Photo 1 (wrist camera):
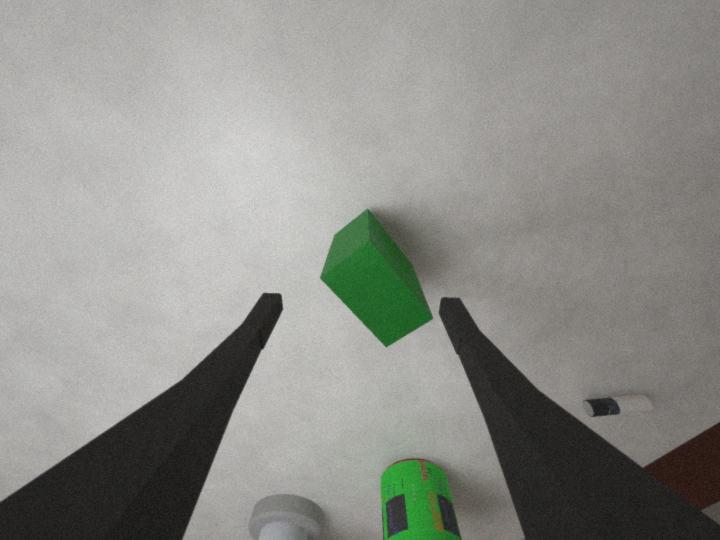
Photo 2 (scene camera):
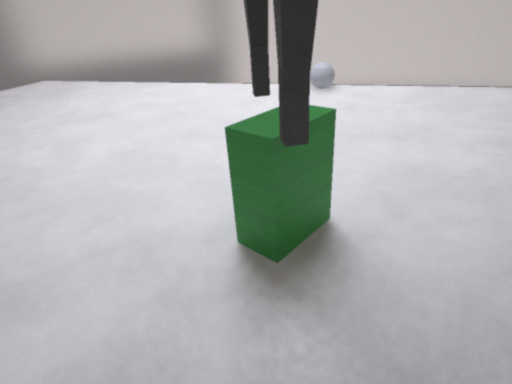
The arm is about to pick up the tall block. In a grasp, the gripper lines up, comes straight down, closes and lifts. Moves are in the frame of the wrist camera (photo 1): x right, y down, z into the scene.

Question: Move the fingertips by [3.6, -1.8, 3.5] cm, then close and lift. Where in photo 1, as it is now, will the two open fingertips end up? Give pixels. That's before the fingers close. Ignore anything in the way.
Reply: [354, 266] and [479, 269]

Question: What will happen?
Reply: A finger hits the tall block on the way in.

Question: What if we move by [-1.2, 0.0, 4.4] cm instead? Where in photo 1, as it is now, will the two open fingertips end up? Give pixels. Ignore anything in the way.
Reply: [282, 294] and [401, 297]

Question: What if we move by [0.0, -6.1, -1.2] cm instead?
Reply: [275, 171] and [446, 175]

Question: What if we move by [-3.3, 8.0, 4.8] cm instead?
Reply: [254, 411] and [370, 414]

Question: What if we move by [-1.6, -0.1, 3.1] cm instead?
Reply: [270, 295] and [399, 298]

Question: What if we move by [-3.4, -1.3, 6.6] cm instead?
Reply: [261, 274] and [367, 277]

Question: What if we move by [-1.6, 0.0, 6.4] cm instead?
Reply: [285, 291] and [393, 294]

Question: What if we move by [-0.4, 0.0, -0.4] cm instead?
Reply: [272, 302] and [433, 306]
